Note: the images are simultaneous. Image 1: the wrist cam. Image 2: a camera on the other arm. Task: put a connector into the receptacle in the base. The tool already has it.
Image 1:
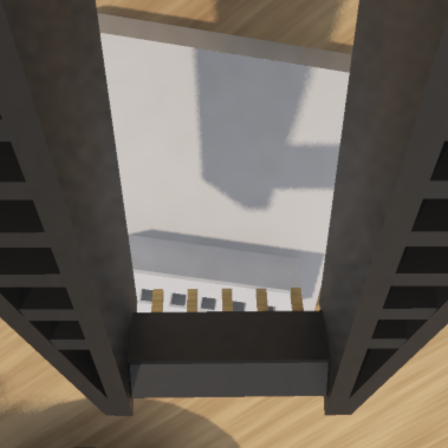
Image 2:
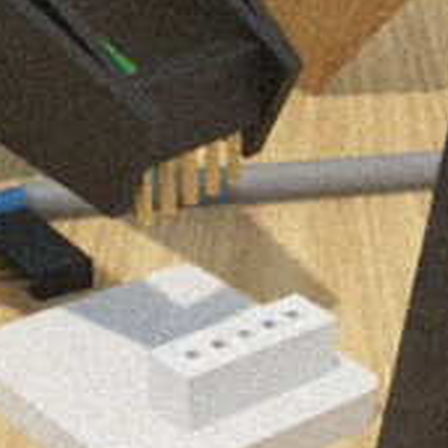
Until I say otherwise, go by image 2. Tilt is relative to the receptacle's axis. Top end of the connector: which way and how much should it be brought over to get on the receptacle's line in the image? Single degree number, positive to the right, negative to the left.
3°
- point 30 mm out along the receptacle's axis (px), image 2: (252, 146)
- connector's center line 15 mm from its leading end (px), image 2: (188, 105)
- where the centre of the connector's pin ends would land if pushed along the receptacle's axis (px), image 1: (226, 233)
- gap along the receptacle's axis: 15.9 mm
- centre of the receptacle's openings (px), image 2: (244, 332)
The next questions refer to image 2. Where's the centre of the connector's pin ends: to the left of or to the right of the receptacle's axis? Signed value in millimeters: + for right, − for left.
-8.8
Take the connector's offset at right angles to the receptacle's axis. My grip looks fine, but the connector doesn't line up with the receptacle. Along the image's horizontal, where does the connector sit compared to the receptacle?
To the left of it.
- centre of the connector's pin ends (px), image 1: (227, 292)
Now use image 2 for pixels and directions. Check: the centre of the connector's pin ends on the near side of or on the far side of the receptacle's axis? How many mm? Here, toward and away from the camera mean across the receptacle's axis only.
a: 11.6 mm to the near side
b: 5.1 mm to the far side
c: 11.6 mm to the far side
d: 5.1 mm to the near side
c
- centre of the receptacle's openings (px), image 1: (208, 304)
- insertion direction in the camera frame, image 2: [-0.01, 0.78, 0.62]
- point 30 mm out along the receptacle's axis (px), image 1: (206, 428)
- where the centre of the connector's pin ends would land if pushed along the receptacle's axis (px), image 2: (189, 295)
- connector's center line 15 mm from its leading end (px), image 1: (228, 351)
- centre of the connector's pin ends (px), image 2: (191, 202)
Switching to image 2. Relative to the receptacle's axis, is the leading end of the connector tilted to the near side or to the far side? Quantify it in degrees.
near side, 3°
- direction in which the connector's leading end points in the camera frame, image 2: [0.04, 0.82, 0.57]
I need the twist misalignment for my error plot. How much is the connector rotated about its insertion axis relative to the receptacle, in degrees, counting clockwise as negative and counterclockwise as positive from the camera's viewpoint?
10°
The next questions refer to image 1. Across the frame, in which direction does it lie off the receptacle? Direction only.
right
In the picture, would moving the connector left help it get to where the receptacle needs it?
Yes
